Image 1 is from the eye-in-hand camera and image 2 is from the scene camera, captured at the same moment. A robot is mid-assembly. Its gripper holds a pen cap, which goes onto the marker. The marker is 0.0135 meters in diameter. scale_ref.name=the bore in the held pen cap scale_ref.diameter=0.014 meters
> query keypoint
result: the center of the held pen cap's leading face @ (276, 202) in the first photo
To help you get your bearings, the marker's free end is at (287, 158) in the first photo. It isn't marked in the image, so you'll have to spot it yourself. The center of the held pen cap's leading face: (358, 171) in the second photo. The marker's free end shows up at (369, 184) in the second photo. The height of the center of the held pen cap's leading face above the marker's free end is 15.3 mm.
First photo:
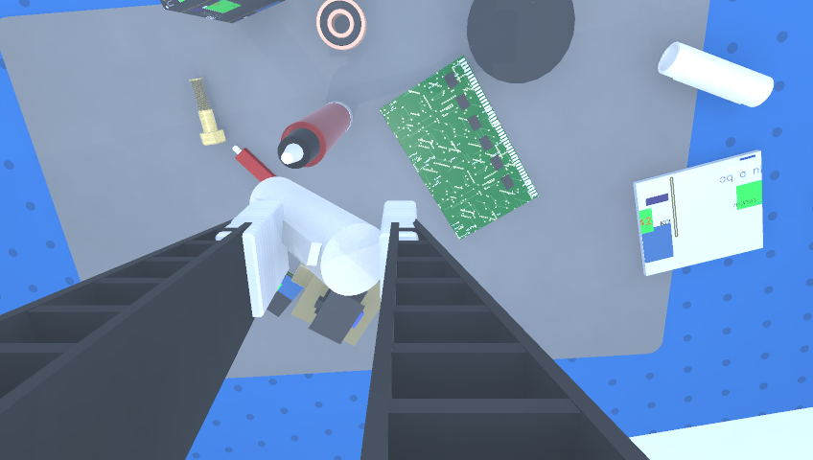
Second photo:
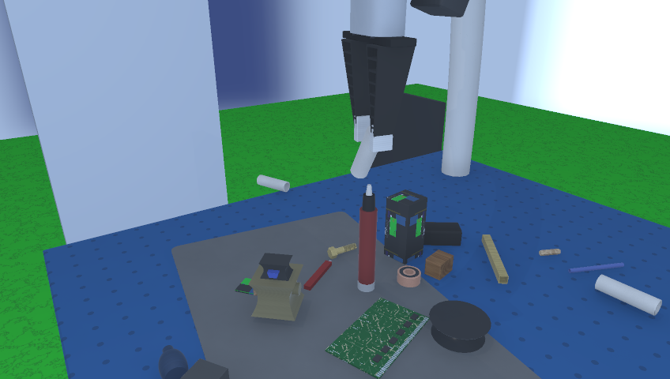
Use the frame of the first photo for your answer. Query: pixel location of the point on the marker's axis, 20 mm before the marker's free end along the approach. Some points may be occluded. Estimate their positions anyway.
(271, 171)
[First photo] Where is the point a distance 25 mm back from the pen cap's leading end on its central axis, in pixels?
(304, 222)
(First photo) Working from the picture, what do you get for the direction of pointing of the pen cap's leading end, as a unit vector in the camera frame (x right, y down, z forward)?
[-0.54, -0.27, 0.80]
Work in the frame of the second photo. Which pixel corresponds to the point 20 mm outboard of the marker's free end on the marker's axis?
(369, 166)
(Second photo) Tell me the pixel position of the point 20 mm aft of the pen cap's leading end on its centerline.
(364, 158)
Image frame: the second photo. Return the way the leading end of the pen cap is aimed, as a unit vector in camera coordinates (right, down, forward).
[-0.22, 0.58, 0.78]
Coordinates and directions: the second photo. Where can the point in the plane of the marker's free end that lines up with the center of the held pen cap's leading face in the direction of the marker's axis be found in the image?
(358, 186)
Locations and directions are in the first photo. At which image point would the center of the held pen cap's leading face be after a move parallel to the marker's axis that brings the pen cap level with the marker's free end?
(287, 190)
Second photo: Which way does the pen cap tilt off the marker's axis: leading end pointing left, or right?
Left
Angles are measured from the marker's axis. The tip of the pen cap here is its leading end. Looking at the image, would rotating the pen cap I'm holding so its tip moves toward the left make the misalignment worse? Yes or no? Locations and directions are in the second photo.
Yes
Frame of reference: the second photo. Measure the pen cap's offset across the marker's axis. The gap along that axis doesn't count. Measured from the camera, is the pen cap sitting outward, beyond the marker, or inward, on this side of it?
Inward
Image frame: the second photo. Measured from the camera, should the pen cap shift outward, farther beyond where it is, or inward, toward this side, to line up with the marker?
Outward
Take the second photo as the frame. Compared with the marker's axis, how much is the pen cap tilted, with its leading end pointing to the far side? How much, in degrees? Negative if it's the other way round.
30
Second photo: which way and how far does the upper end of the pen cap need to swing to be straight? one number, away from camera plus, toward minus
+30°
